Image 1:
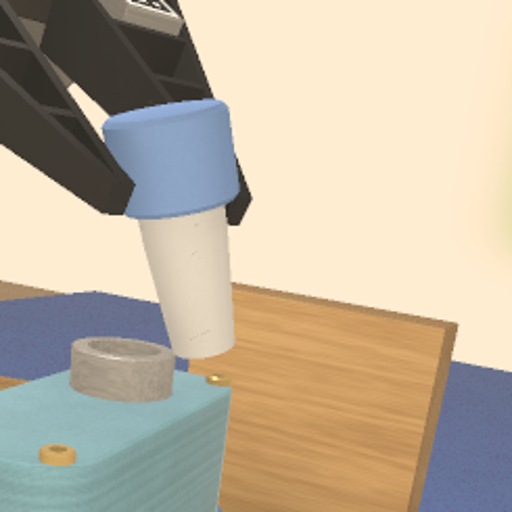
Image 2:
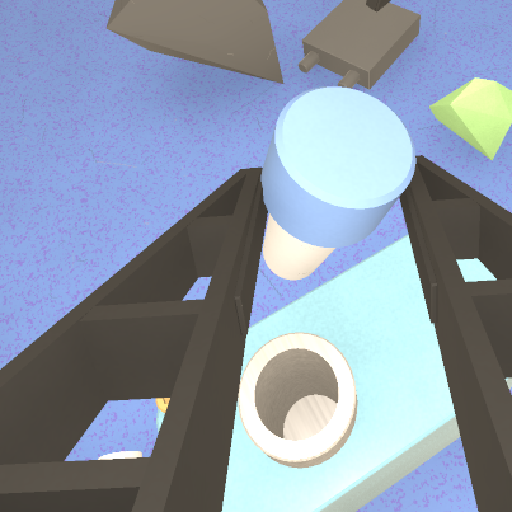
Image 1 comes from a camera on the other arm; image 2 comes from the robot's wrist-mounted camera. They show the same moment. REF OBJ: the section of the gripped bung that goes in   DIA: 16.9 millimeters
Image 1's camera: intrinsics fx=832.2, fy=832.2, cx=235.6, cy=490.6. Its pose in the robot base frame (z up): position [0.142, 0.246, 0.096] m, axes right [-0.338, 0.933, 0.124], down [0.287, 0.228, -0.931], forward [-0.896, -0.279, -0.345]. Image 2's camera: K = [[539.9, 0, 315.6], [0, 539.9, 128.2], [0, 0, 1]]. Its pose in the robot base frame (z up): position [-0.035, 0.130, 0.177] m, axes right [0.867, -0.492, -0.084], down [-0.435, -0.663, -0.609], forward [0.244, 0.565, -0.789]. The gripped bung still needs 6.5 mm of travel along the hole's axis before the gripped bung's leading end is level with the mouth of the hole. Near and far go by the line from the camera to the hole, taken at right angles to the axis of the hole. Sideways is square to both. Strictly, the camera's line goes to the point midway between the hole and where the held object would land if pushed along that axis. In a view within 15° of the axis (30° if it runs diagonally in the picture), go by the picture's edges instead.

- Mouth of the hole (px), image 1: (124, 347)
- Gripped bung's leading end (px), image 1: (204, 346)
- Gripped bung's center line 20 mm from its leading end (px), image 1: (188, 252)
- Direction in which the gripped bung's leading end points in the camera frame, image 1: [0.14, 0.85, 0.51]
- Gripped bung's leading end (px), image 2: (291, 251)
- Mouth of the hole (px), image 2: (296, 392)
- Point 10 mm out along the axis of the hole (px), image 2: (290, 380)
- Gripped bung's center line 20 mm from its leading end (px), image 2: (311, 212)
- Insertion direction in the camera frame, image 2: [0.08, 0.61, 0.79]
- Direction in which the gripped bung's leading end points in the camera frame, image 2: [-0.23, 0.57, 0.79]
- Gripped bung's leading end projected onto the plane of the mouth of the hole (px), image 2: (295, 263)
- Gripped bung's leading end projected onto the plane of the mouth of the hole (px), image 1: (200, 376)
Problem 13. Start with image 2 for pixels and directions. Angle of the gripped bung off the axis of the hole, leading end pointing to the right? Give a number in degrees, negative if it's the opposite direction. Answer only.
-16
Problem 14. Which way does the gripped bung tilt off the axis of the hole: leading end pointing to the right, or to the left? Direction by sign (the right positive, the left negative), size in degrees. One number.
-16
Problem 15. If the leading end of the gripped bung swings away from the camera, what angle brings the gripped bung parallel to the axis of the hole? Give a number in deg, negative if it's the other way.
-8
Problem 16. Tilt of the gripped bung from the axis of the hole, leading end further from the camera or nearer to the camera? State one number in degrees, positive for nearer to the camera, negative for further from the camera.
-8
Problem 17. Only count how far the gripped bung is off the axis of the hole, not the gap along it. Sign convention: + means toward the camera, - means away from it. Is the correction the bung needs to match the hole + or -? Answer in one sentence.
The correction is +.
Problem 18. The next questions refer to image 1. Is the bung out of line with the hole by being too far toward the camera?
Yes
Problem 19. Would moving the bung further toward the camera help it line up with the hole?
No
